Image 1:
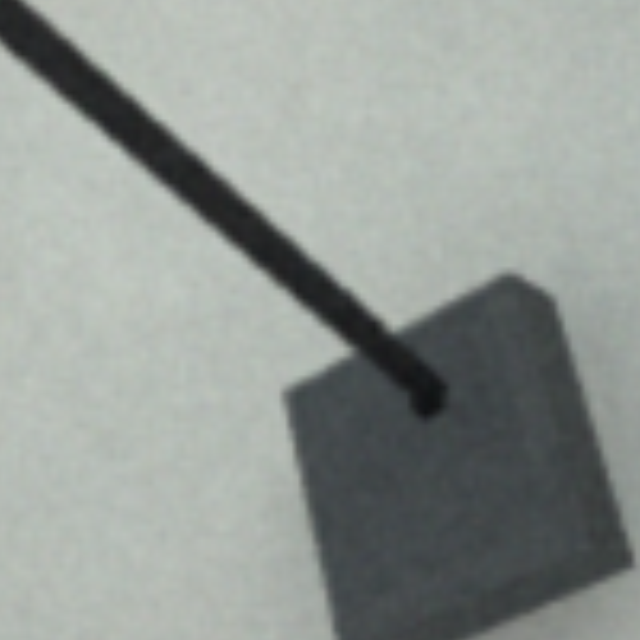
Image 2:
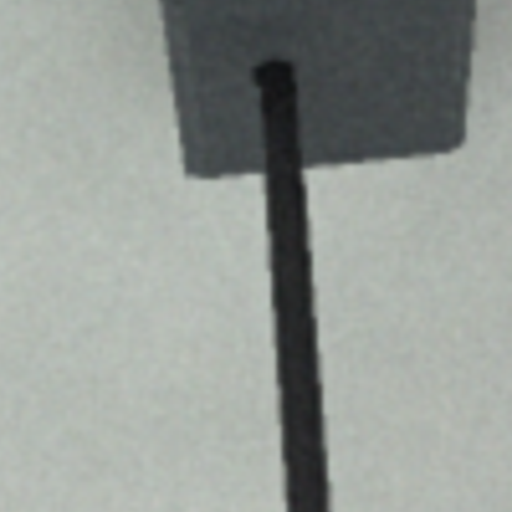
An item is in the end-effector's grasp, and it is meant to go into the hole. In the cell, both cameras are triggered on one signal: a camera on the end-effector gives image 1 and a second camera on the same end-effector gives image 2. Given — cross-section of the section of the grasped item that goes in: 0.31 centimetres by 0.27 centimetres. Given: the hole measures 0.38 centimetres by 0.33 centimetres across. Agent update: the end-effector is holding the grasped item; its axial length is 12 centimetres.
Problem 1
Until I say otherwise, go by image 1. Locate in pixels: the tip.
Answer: (430, 390)
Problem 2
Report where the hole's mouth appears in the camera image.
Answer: (427, 398)
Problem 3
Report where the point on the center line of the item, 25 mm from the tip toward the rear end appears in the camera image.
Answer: (273, 252)
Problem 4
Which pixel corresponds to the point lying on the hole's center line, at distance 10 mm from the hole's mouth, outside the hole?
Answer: (351, 360)
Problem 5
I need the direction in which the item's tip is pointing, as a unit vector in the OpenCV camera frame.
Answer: [0.60, 0.48, 0.64]
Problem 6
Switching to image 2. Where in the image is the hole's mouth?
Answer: (273, 74)
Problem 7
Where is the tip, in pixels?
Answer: (277, 78)
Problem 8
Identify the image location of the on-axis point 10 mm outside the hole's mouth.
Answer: (288, 186)
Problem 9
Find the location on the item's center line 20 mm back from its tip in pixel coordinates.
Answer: (292, 282)
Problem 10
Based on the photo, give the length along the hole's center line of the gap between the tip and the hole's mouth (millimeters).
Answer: 1.1
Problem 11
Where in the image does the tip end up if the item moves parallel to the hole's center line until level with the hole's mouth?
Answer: (275, 66)
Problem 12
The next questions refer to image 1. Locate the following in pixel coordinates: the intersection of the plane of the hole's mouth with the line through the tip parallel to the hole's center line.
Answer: (438, 394)
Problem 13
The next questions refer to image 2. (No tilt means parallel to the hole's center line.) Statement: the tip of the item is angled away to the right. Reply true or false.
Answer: true
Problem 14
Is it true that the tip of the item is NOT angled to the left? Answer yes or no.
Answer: yes
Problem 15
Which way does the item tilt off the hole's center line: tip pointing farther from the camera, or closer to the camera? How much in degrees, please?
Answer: 9.4° farther
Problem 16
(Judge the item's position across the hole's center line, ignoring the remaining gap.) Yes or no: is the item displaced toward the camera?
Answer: Yes
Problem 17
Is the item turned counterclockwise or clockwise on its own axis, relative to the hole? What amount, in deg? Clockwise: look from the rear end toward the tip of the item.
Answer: Can't tell exactly from this view: probably between 9.0° clockwise and 32.0° counterclockwise. A closer look or another angle would help.
